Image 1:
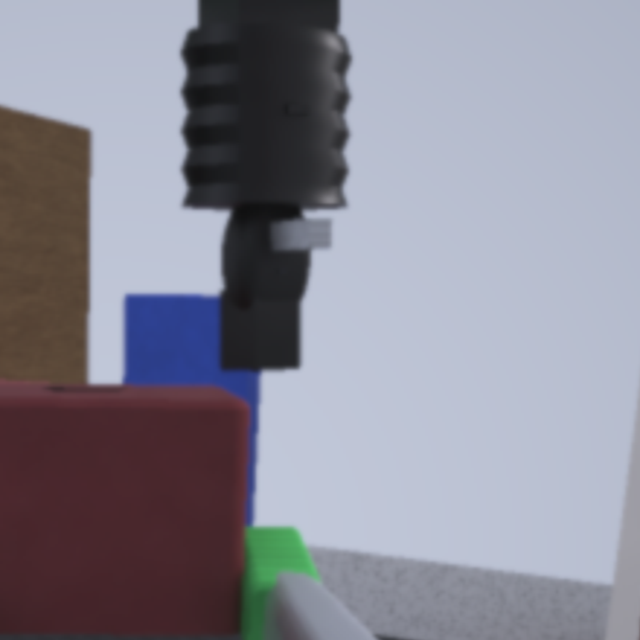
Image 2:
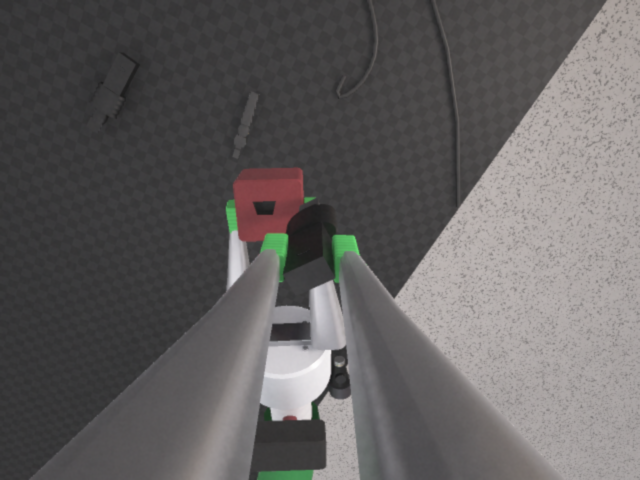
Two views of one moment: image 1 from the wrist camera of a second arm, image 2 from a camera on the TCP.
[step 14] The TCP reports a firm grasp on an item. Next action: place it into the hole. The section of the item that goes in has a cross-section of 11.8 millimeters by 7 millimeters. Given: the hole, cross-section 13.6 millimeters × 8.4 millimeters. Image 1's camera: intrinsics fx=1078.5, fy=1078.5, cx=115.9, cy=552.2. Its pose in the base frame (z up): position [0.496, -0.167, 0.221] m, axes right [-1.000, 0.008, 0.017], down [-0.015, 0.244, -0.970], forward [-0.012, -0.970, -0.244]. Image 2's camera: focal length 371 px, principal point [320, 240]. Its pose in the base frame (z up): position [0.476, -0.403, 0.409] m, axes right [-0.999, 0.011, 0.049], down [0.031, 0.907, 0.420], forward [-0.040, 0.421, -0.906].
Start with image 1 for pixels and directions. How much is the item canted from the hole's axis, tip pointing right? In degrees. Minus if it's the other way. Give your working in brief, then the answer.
Tip at [264, 369]
50 mm back along its center line: [268, 8]
If it were straight, that would be at [279, 11]
The difference has a component of 12.1 px left
At about 7.14 px/mm, that's 12.1 / 7.14 = 1.7 mm
Its back end leans asin(1.7 / 50) = 2° that way, so its tip points right
Final answer: 2

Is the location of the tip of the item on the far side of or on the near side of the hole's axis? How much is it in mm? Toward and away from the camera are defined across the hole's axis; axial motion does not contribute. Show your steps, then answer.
Image 1: tip at [264, 369], hole at [85, 389]
Image 2: tip at [311, 206], hole at [264, 208]
Let g be the gap along the axis, d the offset away from image 1's camera, and s the offset to the right in image 1
s ≈ 26.9 mm
In image 1 it looks 3.3 mm out along the axis: 1.0 g + 0.06 d = 3.3
In image 2 it looks -8.9 mm out along the axis: 0.32 g - 0.91 d - 0.26 s = -8.9
Solving: g = 3.1 mm, d = 3.2 mm
Final answer: Far side, 3.2 mm

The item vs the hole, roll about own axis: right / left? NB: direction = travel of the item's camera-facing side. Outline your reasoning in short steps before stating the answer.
Across its tip, its midline runs from [234, 371] to [294, 367]
Matched to the hole, that would run from [228, 370] to [300, 368]
So it's rolled about 26° right
Final answer: Right

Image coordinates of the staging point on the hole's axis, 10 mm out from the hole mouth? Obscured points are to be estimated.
[85, 321]

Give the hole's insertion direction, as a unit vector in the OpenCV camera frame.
[-0.01, 0.98, 0.21]

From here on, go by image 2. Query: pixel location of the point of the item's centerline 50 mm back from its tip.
[310, 242]

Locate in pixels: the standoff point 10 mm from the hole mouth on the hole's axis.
[262, 213]

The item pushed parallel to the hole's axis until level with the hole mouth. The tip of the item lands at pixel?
[311, 204]

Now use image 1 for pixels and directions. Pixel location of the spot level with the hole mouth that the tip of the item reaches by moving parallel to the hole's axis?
[263, 391]

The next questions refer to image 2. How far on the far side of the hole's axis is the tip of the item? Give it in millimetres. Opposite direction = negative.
-5.5

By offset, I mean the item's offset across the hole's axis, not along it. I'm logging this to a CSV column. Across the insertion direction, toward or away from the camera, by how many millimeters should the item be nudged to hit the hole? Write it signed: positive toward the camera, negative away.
-5.5
